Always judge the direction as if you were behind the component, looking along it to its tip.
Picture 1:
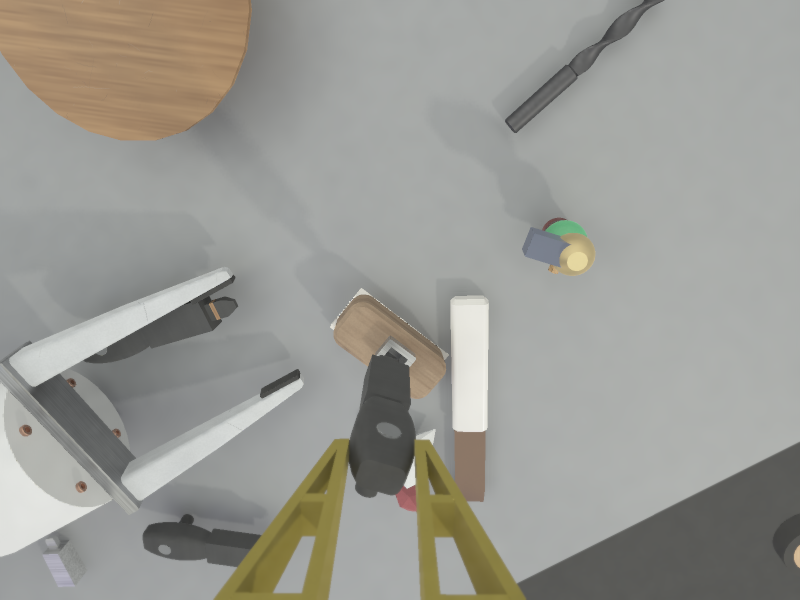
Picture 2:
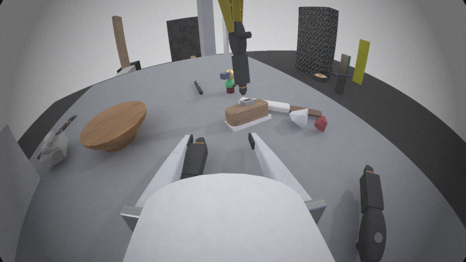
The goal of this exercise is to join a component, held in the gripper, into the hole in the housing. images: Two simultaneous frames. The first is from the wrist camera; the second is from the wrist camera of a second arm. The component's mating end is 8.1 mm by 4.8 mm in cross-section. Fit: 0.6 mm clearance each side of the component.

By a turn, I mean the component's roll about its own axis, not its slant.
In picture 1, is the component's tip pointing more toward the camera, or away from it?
Away

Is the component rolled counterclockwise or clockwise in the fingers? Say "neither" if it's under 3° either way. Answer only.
Clockwise
